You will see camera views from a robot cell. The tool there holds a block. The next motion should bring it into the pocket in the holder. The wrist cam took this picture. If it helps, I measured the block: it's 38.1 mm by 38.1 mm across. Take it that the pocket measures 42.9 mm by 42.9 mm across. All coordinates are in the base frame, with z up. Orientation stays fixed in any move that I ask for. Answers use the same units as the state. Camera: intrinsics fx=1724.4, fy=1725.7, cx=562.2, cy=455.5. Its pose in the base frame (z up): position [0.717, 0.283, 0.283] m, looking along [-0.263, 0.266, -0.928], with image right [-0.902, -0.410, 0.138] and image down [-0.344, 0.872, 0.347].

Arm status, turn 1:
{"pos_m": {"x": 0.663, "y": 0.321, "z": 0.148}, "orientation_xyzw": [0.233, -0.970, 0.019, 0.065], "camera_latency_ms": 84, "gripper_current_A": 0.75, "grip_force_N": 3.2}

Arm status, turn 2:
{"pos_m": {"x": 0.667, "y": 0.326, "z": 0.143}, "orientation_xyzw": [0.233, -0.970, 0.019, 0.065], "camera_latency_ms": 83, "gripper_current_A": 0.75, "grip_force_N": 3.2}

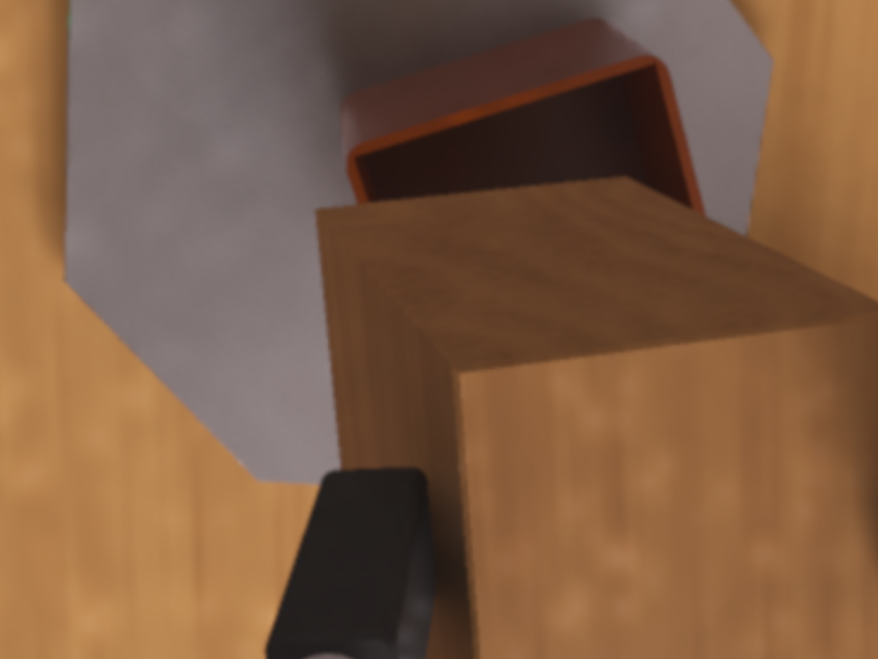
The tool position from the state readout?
{"x": 0.667, "y": 0.326, "z": 0.143}

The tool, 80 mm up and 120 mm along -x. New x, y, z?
{"x": 0.547, "y": 0.326, "z": 0.223}

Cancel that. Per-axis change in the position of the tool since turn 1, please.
{"x": 0.004, "y": 0.005, "z": -0.005}

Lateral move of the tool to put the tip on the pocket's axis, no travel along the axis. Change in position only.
{"x": -0.010, "y": -0.008, "z": 0.000}
